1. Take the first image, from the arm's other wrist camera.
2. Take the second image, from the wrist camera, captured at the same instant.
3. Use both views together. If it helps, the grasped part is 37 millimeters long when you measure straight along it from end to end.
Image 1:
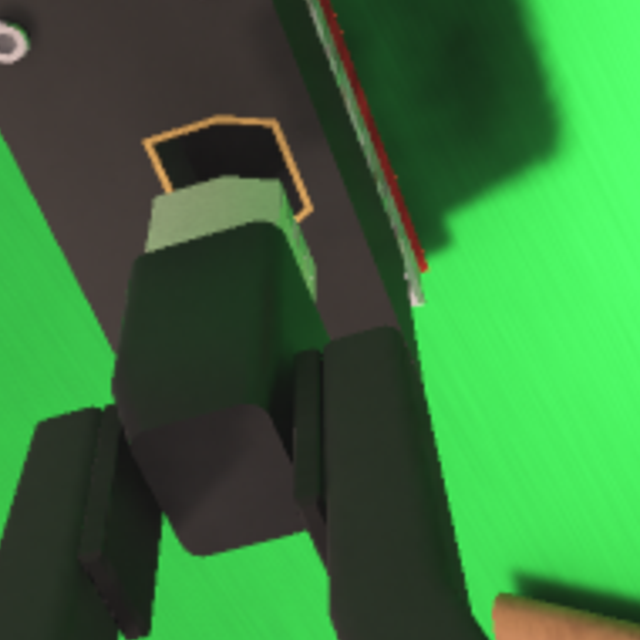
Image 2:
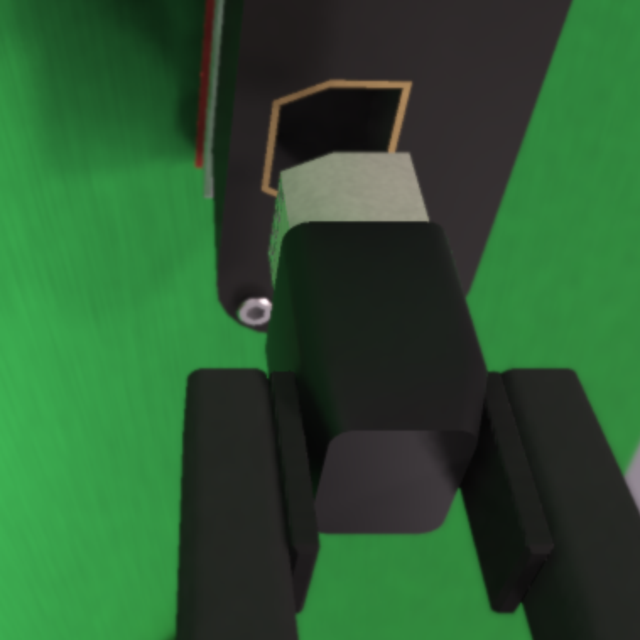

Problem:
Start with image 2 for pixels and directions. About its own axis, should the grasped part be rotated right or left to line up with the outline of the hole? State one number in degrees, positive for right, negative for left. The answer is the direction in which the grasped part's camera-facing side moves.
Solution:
0
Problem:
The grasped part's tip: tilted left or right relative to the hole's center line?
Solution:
Left
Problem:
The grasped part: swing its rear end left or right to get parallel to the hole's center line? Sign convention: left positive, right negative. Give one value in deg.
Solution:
2
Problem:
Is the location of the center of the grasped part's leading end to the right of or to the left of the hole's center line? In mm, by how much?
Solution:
0.8 mm left
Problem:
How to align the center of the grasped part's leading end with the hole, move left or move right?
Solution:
Right
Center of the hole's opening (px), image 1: [233, 185]
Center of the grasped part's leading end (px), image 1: [239, 239]
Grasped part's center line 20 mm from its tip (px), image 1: [232, 358]
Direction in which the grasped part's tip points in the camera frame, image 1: [0.00, -0.50, 0.87]
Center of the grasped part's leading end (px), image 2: [333, 212]
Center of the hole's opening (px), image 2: [331, 148]
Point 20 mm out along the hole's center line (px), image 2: [349, 265]
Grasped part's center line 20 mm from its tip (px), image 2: [360, 345]
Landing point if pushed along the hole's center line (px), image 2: [324, 148]
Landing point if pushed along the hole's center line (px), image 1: [240, 182]
